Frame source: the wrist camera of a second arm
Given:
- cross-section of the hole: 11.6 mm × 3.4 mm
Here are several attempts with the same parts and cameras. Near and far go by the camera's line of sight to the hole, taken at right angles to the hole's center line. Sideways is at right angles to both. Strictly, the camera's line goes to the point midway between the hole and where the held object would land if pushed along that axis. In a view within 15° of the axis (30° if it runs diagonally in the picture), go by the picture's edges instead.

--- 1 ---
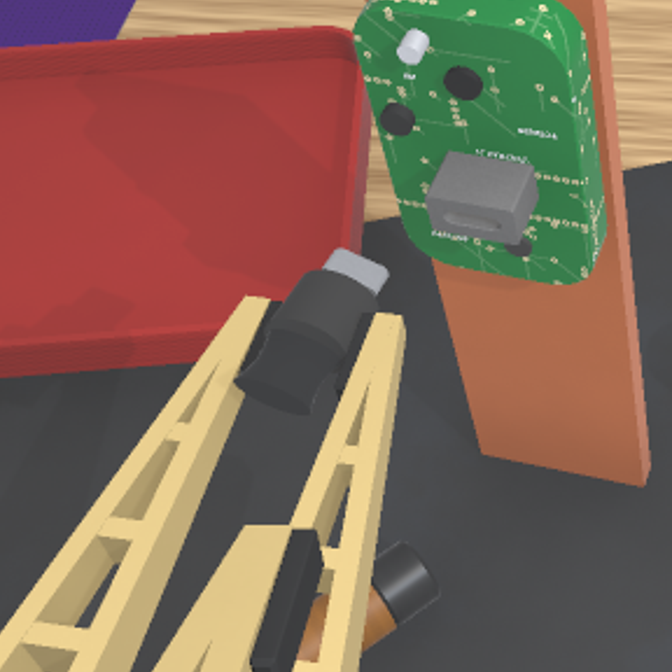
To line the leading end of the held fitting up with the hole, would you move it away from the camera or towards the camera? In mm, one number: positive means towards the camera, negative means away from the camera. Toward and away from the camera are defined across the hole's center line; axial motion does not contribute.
-5.9
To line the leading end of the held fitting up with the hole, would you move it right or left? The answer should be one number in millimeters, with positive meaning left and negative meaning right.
-15.0
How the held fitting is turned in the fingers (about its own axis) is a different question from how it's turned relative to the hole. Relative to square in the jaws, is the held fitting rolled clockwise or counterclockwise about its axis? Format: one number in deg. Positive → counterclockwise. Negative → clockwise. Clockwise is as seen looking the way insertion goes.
-21
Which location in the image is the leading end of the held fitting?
(361,262)

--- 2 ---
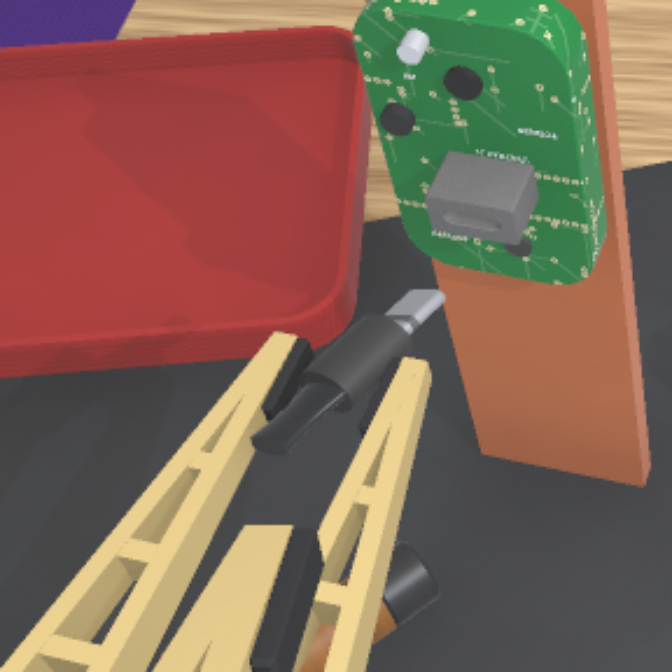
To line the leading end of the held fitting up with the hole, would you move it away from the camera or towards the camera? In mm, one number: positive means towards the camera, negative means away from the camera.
-0.4
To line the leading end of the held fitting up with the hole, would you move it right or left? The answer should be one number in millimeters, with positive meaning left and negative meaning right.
-1.6
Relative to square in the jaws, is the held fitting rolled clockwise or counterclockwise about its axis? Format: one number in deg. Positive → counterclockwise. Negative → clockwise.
31
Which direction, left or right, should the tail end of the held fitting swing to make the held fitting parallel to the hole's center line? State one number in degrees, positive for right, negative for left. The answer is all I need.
19
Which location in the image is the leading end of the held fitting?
(428,294)

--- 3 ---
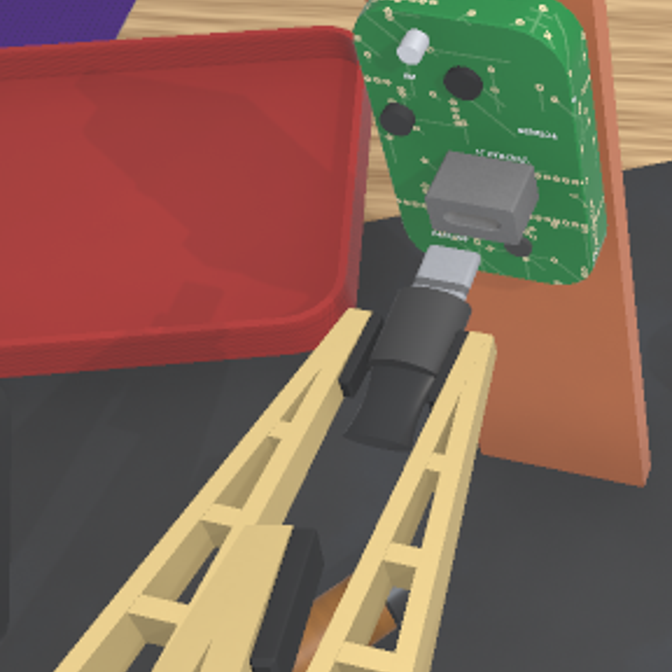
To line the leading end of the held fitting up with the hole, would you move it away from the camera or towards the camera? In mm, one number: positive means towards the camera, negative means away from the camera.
-2.6
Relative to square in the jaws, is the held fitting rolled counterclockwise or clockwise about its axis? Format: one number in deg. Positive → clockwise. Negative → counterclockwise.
1
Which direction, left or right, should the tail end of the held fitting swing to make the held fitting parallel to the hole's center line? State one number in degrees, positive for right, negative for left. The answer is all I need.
-2
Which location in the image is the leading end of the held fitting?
(455,252)

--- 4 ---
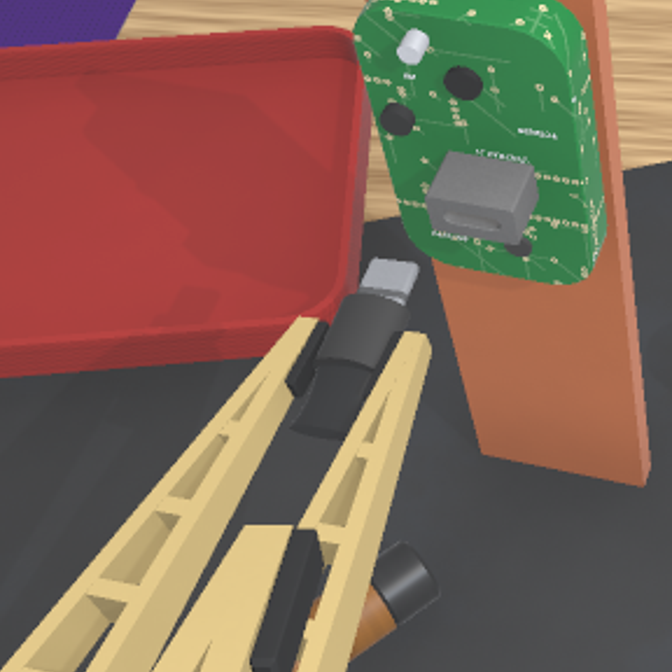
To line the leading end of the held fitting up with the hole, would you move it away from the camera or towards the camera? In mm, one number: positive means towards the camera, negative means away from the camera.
24.9
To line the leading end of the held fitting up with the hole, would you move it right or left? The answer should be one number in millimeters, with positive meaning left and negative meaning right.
-10.0
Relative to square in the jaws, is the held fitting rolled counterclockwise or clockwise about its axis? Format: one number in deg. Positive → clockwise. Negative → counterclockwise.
4
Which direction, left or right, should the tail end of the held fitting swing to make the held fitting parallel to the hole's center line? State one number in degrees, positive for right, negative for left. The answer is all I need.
-2
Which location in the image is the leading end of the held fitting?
(395,264)

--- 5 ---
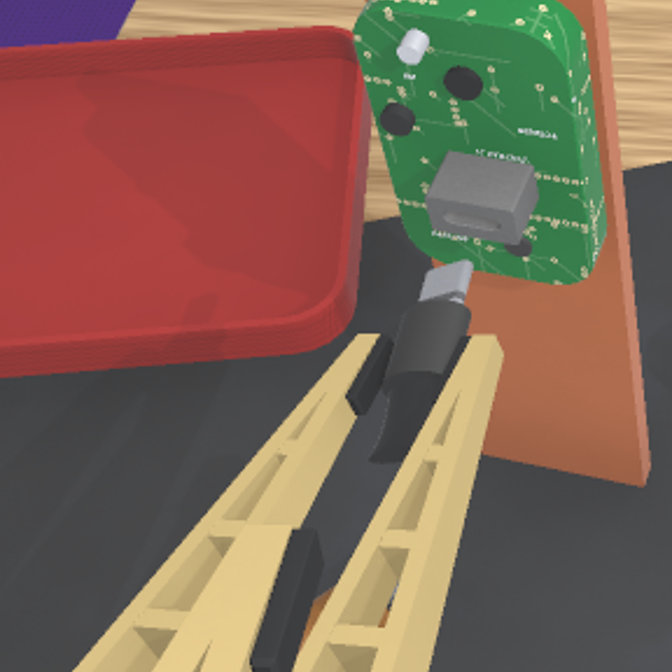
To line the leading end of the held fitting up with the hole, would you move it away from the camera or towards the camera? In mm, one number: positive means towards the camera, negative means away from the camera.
0.3
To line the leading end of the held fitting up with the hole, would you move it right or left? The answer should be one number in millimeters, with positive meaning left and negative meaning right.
0.1
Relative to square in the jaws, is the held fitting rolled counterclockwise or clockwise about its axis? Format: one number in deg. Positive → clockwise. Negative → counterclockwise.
-14
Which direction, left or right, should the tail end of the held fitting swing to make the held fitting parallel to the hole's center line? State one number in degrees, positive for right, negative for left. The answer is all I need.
-7
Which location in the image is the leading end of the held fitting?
(450,268)

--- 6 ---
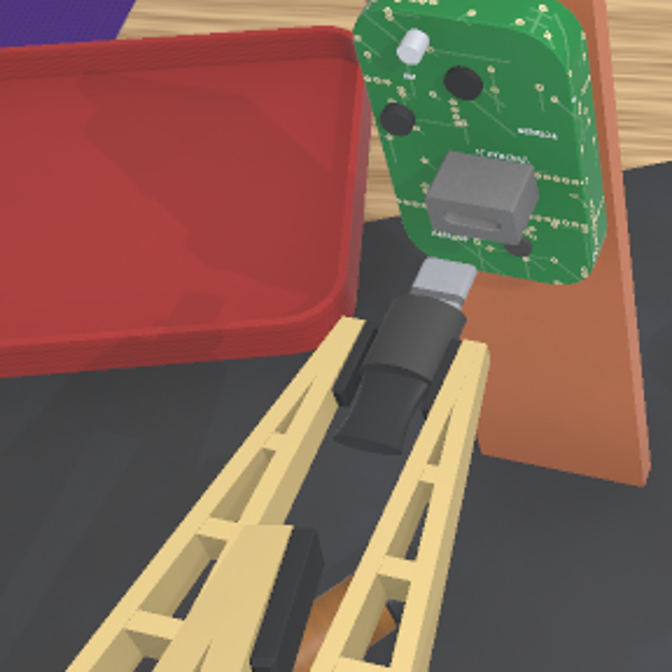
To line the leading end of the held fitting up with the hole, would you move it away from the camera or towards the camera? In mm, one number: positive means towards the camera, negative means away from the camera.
0.0
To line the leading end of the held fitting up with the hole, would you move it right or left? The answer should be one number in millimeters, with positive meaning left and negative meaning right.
0.0
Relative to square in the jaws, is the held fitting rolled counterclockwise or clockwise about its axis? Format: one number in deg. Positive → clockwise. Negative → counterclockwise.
0
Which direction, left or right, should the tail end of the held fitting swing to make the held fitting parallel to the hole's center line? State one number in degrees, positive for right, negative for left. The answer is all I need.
0
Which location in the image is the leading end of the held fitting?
(451,264)

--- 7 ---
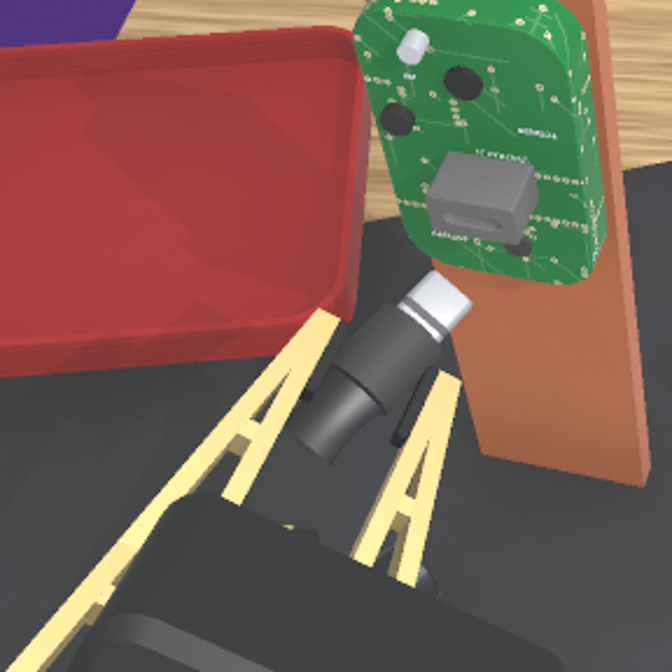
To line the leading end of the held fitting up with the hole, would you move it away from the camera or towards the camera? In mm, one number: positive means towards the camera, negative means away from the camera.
5.3
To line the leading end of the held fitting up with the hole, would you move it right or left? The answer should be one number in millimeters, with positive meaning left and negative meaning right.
2.0
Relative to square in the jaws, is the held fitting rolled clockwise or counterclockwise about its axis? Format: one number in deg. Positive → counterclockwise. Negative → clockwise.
1
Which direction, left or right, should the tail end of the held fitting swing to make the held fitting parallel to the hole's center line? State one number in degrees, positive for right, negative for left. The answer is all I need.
17
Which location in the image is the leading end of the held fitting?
(452,287)

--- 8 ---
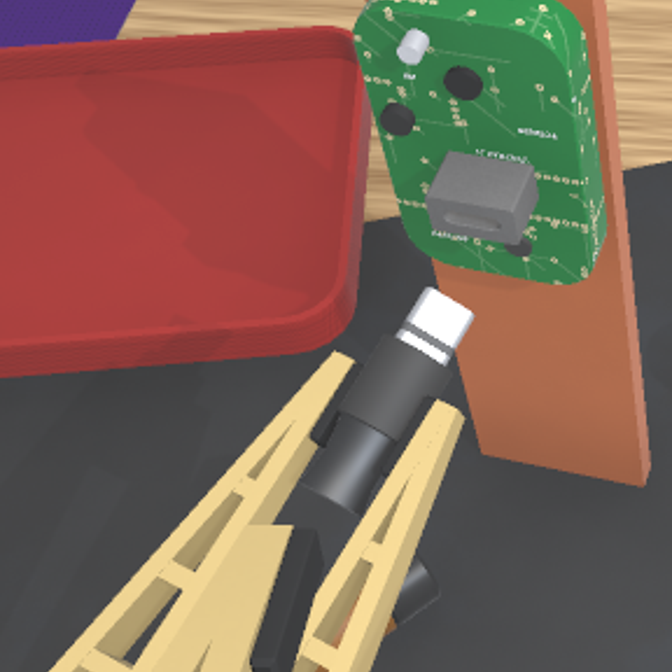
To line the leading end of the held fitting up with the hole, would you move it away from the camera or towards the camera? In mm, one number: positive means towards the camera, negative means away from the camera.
-2.8
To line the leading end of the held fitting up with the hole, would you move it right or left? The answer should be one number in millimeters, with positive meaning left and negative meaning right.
2.8
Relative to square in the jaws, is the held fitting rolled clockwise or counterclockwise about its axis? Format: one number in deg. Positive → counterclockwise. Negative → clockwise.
-31
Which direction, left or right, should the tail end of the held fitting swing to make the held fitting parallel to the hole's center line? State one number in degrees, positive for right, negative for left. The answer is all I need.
6
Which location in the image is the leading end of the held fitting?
(451,301)
